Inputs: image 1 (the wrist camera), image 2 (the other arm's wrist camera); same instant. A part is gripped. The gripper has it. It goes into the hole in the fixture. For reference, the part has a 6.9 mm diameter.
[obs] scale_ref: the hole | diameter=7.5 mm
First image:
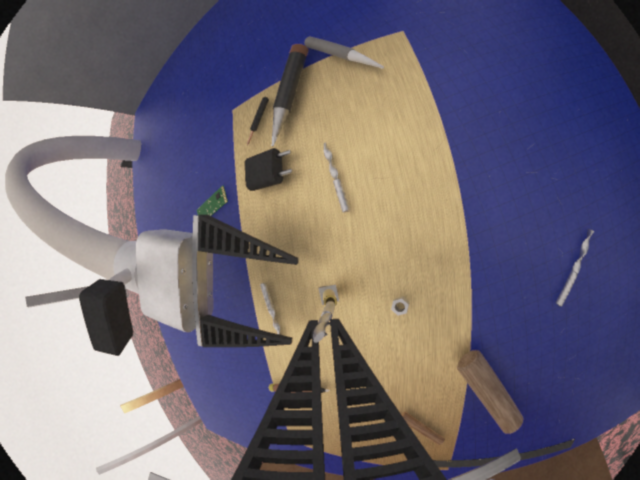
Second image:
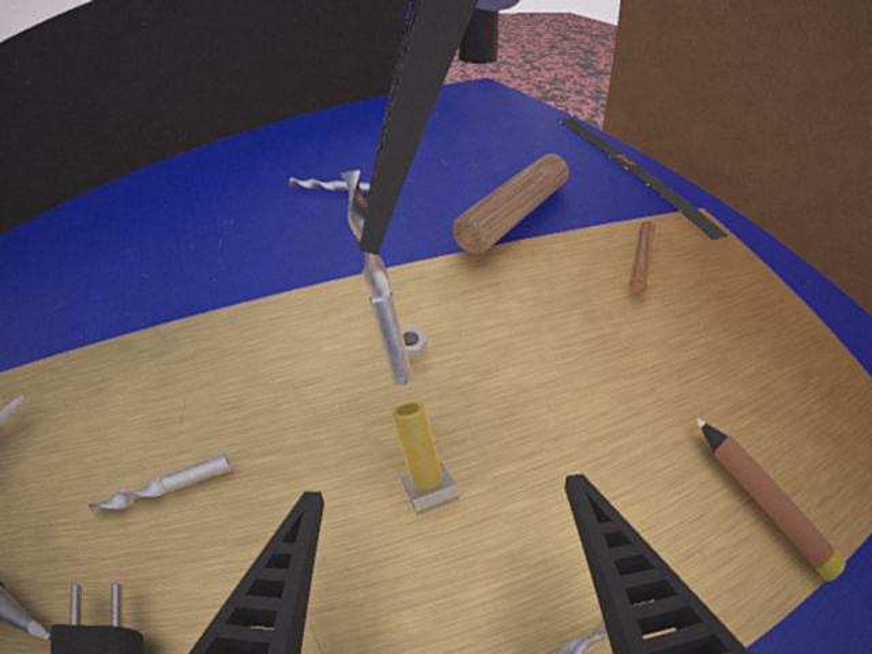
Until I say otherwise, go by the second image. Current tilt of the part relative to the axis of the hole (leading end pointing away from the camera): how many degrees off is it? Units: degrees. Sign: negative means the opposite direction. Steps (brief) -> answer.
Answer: If it were straight, the part would be seen about 67° from end-on
It's seen about 60° from end-on
Its back end leans 67 - 60 = 7° closer to the camera, so its leading end points farther from the camera
So: 7

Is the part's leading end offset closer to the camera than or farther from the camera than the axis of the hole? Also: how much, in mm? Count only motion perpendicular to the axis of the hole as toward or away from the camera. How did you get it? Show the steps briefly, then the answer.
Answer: The second image: leading end at (402,380), hole at (408,409)
The first image: leading end at (330,305), hole at (330,301)
Let g be the gap along the axis, d the offset away from the second image's camera, and s the offset to the right in the second image
s ≈ 0.6 mm
In the second image it looks 8.9 mm out along the axis: 0.89 g + 0.45 d = 8.9
In the first image it looks -0.4 mm across the axis (right is positive): 0.99 d - 0.16 s = -0.4
Solving: g = 10.2 mm, d = -0.3 mm
So: Closer, 0.3 mm

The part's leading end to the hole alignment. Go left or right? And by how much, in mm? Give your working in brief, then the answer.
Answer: Leading end at (402,380), hole at (408,409)
Gap along the axis ≈ 10.1 mm
Pushed straight in, it lands at (410,409)
Its miss has a component of 1.8 px right
Scale that way ≈ 3.16 px/mm
Offset = 1.8 / 3.16 = 0.6 mm
So: Left, 0.6 mm
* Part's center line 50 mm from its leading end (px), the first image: (322,327)
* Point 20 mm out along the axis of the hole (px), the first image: (331,308)
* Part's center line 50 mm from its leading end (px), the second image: (362,222)
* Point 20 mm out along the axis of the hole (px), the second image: (393,351)
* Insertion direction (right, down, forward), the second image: [0.21, 0.93, 0.30]
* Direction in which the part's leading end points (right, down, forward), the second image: [0.19, 0.89, 0.42]
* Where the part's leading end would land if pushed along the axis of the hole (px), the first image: (329,302)
